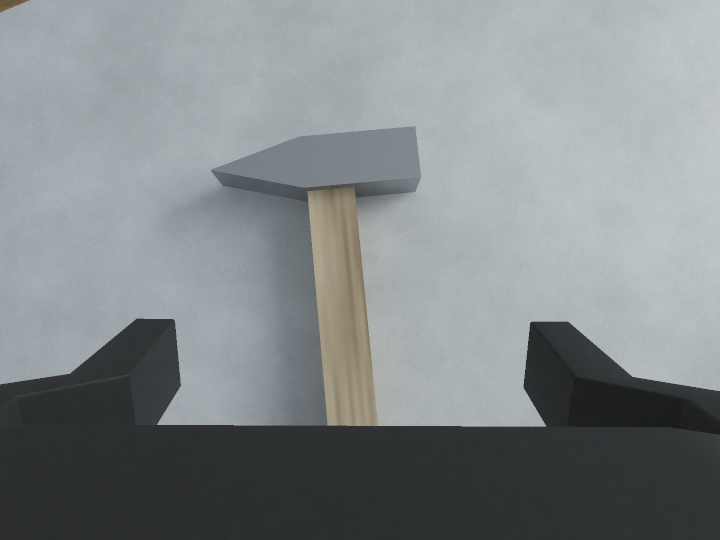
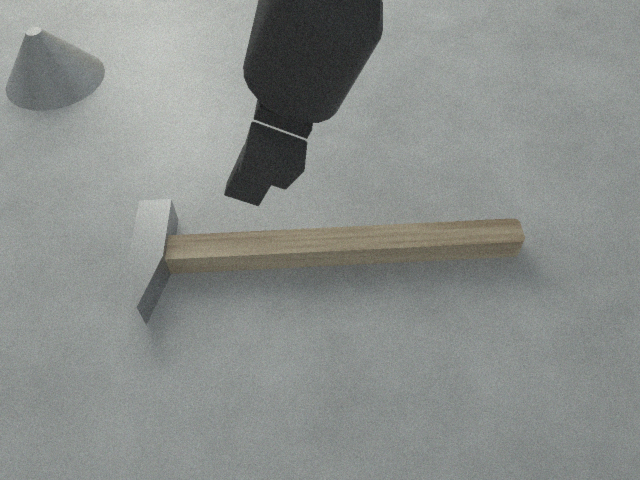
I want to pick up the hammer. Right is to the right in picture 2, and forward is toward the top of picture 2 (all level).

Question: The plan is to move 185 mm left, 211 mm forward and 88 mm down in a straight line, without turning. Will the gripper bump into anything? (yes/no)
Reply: yes
